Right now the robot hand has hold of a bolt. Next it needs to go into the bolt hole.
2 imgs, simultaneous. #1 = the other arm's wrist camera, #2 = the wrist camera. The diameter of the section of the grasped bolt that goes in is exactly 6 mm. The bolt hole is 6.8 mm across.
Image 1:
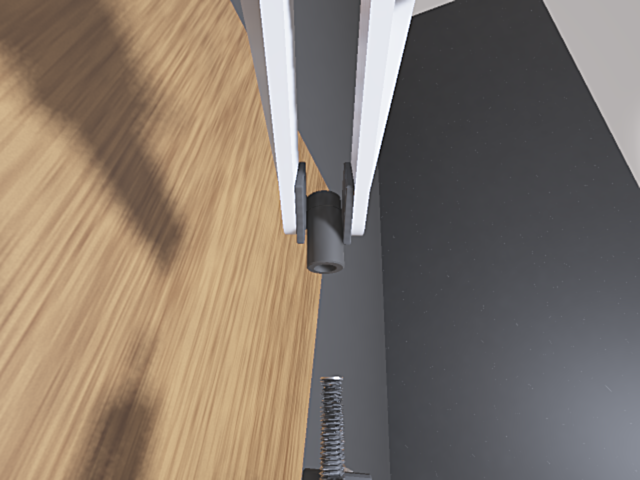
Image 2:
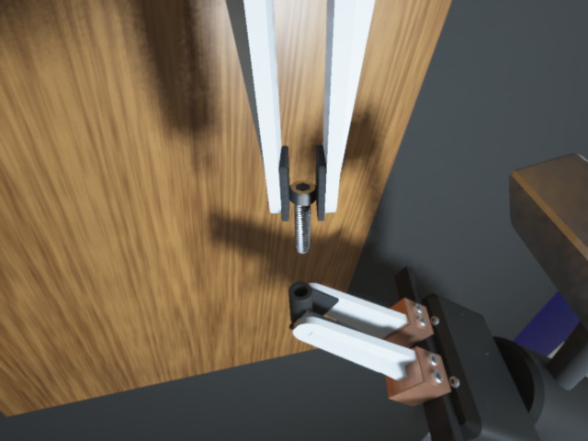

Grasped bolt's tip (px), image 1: (331, 377)
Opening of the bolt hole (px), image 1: (325, 268)
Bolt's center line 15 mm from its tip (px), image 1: (332, 446)
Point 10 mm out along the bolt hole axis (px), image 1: (326, 301)
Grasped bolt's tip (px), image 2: (301, 248)
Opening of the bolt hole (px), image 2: (300, 290)
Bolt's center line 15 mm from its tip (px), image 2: (302, 219)
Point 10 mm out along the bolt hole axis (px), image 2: (300, 277)
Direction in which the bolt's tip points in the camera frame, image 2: [0.01, 0.77, 0.64]
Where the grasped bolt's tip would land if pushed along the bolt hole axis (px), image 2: (302, 292)
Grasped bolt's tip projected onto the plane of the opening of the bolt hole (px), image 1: (328, 267)
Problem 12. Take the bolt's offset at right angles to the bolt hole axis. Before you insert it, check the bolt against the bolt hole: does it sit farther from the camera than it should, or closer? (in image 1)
Closer
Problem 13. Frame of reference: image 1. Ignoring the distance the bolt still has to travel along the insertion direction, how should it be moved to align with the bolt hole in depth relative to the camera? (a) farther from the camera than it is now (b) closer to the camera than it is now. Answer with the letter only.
a
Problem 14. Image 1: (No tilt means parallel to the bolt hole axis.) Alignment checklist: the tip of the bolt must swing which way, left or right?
left
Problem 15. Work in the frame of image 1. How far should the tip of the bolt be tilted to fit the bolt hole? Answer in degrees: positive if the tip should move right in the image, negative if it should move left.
-2°
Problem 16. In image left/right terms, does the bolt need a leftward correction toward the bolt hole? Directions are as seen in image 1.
Yes
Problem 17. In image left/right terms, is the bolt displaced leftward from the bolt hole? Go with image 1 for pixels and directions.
No
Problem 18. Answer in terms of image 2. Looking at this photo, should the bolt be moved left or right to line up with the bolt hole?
It should be moved left.
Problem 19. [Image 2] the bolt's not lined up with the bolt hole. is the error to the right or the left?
to the right
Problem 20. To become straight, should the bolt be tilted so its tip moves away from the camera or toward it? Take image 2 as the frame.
It should be tilted so its tip moves away from the camera.
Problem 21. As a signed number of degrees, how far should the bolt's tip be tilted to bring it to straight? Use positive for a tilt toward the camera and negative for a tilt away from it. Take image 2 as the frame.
-2°
